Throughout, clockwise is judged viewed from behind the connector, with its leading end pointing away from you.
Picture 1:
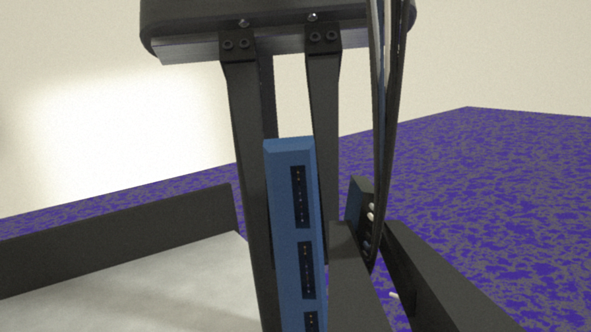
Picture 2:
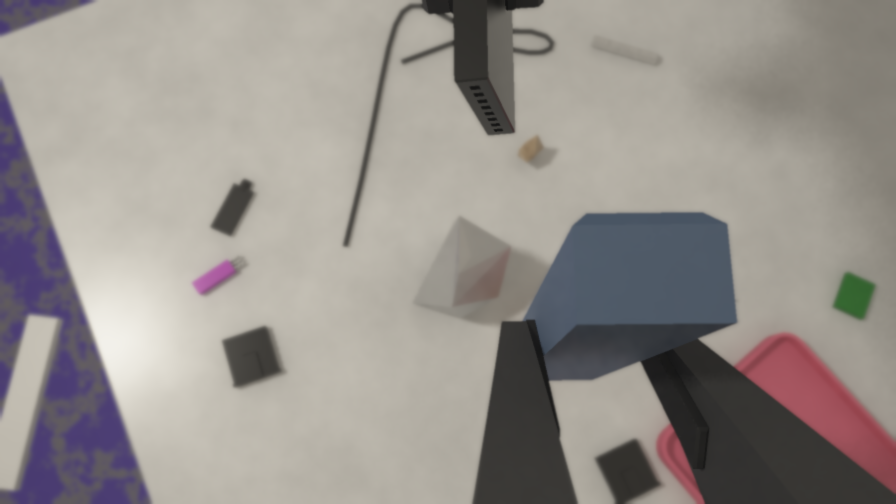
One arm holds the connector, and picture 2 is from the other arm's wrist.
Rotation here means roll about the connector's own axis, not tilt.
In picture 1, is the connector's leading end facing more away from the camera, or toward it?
away
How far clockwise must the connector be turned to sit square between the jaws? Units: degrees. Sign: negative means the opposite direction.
-8
